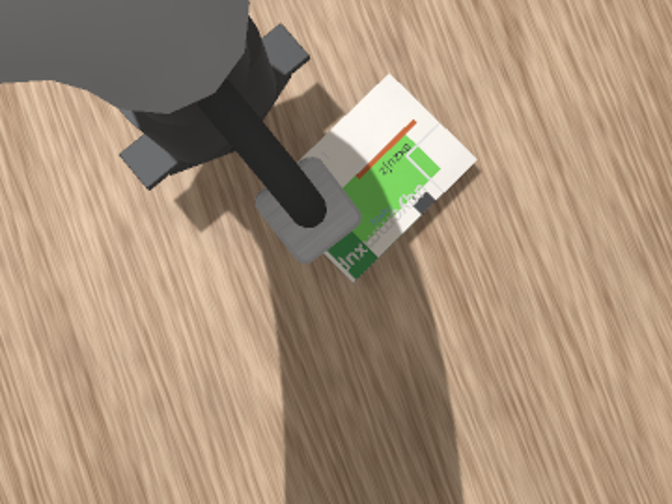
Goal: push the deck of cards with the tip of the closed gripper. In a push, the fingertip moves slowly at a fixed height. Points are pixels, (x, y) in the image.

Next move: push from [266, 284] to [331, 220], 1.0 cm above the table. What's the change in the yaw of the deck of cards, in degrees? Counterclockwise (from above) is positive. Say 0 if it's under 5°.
0
